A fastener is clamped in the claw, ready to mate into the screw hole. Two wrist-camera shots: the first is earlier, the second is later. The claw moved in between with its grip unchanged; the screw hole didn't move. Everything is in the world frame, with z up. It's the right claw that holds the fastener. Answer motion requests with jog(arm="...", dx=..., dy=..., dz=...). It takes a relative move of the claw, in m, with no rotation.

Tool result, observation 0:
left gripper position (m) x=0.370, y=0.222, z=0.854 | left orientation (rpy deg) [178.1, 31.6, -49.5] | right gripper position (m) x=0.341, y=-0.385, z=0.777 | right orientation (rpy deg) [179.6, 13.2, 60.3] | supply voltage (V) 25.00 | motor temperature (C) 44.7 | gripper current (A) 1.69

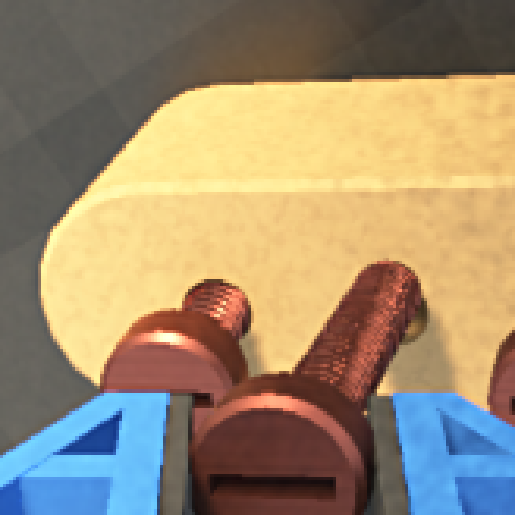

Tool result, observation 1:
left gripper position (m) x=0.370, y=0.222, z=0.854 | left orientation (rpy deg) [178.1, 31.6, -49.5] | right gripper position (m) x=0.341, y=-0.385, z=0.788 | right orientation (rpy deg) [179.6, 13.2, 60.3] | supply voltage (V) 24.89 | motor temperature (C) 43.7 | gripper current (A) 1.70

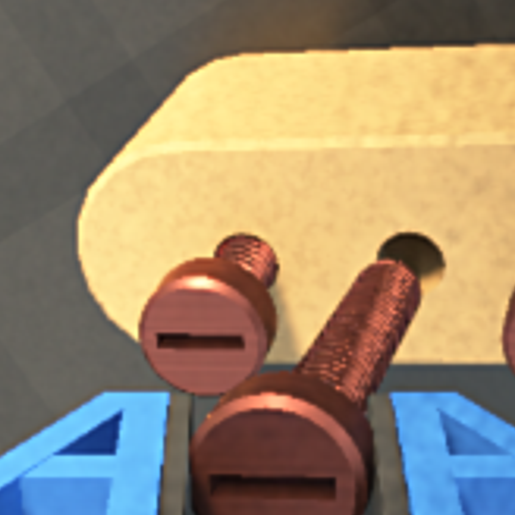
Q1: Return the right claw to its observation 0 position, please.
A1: jog(arm="right", dx=0.000, dy=0.000, dz=-0.011)
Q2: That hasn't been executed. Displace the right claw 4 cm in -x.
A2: jog(arm="right", dx=-0.040, dy=0.000, dz=0.000)
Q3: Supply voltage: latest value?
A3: 24.89 V
